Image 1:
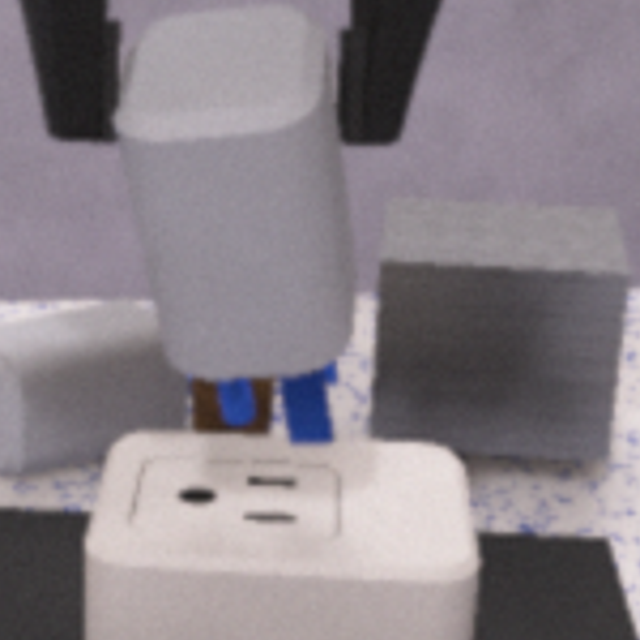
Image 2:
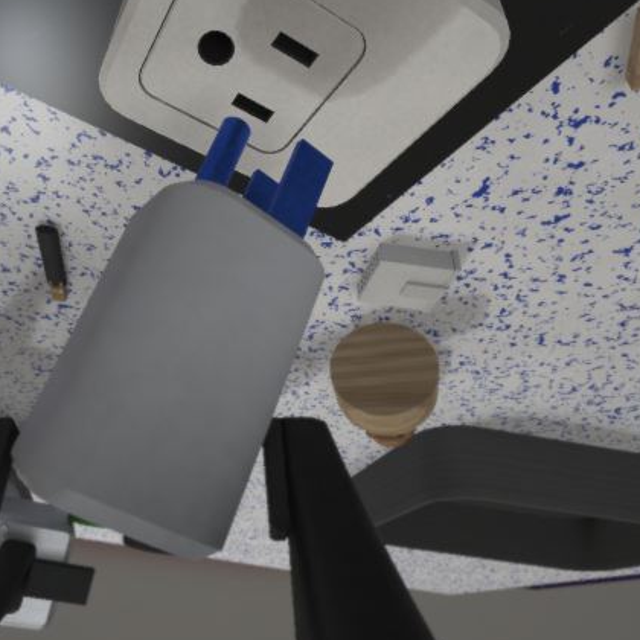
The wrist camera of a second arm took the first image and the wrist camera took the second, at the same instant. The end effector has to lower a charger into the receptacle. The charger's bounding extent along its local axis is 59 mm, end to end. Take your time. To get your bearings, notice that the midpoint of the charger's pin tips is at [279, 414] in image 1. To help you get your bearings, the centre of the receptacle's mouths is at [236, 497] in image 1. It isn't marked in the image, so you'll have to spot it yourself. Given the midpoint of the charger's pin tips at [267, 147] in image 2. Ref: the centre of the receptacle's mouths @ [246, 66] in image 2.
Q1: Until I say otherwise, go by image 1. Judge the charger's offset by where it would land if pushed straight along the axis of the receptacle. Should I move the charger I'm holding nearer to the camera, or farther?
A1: I should move it farther.
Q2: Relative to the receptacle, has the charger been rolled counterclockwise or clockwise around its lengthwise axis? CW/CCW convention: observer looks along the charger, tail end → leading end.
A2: Clockwise
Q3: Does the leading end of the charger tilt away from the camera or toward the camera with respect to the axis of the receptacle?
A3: Away
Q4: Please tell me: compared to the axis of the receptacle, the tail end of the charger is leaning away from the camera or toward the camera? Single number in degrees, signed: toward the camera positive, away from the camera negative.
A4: 20
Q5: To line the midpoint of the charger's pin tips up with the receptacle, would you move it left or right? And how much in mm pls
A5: Left, 5.8 mm
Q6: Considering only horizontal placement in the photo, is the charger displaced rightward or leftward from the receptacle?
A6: It's displaced rightward.
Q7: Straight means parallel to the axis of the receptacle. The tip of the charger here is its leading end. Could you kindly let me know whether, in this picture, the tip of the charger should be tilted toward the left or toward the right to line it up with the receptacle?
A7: The tip should be tilted toward the left.
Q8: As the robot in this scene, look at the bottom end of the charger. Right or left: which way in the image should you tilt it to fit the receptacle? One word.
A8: left
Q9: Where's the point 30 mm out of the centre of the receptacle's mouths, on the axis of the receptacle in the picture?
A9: [243, 305]
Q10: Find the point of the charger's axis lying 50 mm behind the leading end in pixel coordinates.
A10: [229, 122]
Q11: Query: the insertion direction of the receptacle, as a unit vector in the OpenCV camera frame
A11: [-0.01, 0.91, 0.40]
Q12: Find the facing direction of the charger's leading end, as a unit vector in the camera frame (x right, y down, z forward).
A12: [0.19, 0.72, 0.66]
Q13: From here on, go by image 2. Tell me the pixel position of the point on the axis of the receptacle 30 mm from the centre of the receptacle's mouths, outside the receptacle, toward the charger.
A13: [235, 196]
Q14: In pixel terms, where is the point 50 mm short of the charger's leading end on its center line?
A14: [134, 445]
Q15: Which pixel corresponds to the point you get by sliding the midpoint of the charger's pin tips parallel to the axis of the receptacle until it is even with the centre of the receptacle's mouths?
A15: [270, 91]
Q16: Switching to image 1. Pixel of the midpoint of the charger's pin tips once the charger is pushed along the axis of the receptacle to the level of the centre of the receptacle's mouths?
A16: [275, 504]
